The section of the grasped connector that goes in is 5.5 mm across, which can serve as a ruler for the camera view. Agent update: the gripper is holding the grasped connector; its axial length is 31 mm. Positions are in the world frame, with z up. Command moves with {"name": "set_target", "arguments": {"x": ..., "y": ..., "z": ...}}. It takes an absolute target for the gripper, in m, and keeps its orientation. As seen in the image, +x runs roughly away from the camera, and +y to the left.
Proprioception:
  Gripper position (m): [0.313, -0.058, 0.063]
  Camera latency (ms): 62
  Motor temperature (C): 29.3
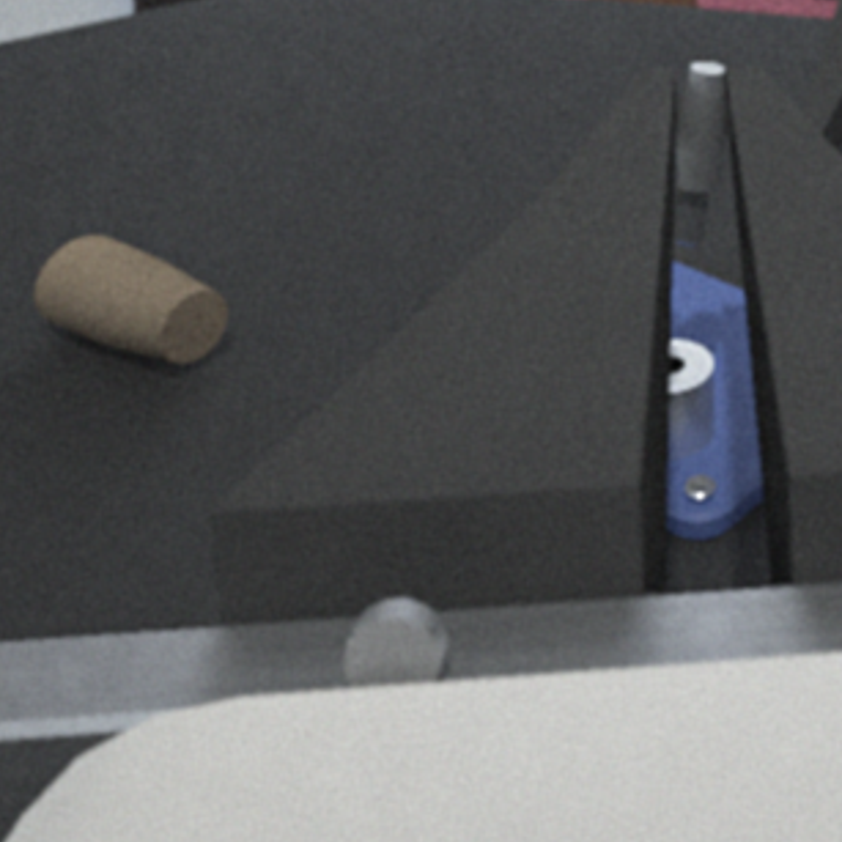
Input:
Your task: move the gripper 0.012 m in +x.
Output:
{"name": "set_target", "arguments": {"x": 0.325, "y": -0.058, "z": 0.063}}

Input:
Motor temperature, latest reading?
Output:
29.3 C
